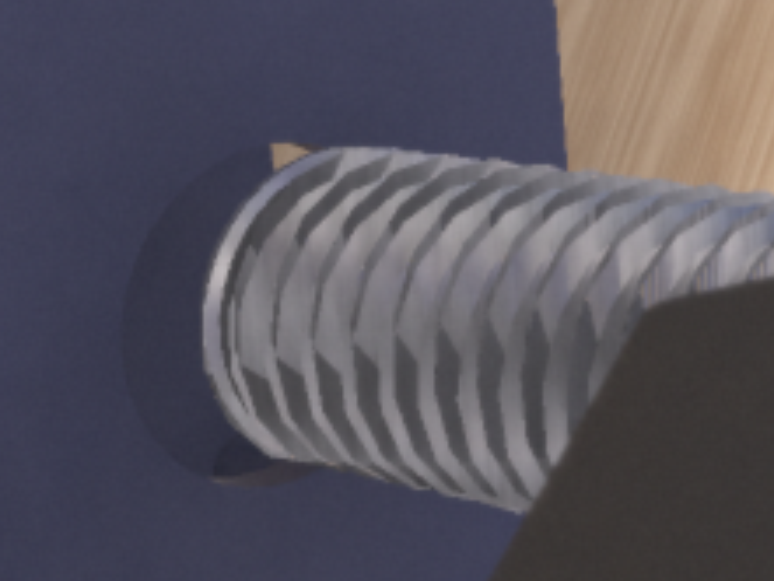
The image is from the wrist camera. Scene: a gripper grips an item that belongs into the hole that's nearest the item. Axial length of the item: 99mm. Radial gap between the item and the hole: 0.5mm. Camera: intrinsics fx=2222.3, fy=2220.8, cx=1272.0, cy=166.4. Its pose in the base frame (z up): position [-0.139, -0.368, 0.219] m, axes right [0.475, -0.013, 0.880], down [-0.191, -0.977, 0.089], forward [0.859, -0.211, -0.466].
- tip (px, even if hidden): [334, 302]
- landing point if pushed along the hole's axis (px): [315, 298]
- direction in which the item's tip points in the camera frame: [-0.88, -0.09, 0.47]
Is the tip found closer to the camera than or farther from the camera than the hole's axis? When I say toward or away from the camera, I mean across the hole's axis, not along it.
farther
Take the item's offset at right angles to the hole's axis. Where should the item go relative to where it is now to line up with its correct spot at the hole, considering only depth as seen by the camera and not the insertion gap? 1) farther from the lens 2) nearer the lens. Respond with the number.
2
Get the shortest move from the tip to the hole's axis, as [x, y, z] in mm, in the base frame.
[-2.5, -0.4, 0.0]
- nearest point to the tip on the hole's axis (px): [300, 318]
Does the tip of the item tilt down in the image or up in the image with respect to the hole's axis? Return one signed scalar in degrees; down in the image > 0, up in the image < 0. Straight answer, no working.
-0.1
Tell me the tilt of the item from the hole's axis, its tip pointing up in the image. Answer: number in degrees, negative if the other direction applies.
0.1
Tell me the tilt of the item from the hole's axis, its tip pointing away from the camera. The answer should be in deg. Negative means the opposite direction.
0.0
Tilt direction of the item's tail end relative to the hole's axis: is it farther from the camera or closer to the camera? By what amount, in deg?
0.0°
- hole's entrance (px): [281, 314]
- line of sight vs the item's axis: 40.0°
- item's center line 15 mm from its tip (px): [511, 333]
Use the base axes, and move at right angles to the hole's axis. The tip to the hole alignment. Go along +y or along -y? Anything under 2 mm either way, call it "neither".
neither
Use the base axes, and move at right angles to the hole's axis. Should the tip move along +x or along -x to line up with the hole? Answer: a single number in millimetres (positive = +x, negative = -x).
-2.5
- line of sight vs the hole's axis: 39.0°
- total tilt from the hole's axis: 0.1°
